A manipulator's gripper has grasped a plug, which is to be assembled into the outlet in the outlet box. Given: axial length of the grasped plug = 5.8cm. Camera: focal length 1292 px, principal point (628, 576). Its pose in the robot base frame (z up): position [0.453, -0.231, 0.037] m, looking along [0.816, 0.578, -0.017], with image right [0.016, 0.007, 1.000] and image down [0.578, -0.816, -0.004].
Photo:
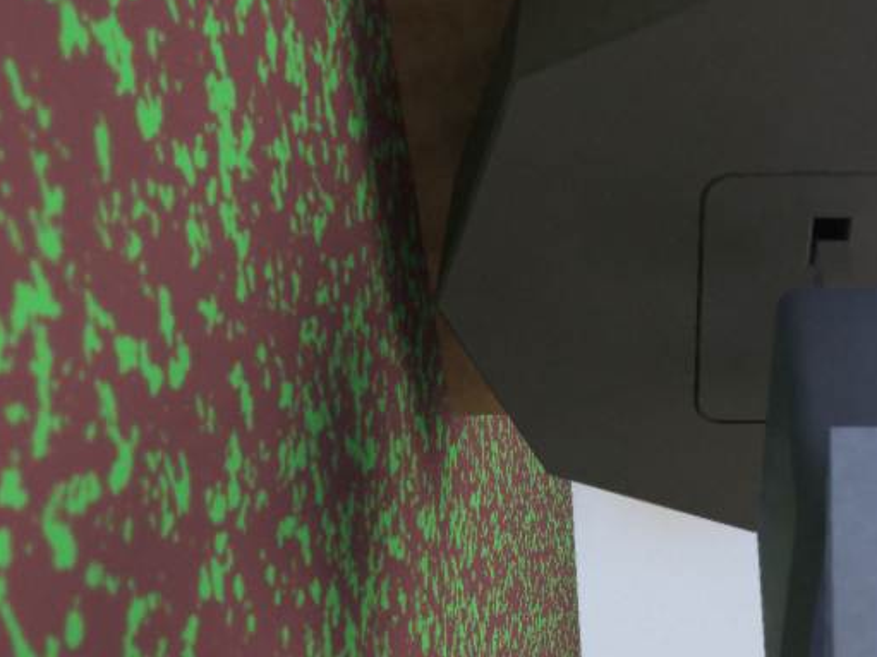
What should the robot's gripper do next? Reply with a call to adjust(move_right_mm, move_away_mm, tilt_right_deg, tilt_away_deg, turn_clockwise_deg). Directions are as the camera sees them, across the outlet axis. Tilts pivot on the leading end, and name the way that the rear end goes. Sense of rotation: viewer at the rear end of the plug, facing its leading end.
adjust(0.1, -0.1, 1, 0, 0)
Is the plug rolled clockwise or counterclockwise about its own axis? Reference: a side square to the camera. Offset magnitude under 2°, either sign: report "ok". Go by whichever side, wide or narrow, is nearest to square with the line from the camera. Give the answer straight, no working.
clockwise
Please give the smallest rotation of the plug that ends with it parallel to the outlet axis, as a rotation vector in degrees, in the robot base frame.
[-1, 0, 0]
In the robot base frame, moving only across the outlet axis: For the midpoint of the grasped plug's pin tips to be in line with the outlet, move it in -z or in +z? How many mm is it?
+z, 0.1 mm
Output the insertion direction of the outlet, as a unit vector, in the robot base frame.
[0.10, 1.00, 0.00]
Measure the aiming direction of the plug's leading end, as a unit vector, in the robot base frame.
[0.10, 1.00, 0.01]
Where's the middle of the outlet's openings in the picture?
(820, 308)
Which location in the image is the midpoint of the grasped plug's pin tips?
(822, 325)
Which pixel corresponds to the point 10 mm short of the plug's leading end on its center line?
(828, 372)
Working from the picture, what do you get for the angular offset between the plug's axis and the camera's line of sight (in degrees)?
38.7°
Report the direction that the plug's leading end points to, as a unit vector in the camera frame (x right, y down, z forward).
[0.02, -0.76, 0.65]
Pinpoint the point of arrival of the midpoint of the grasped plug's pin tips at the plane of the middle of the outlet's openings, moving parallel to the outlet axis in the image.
(819, 309)
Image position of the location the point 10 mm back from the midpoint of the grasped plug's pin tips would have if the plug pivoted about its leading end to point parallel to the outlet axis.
(828, 372)
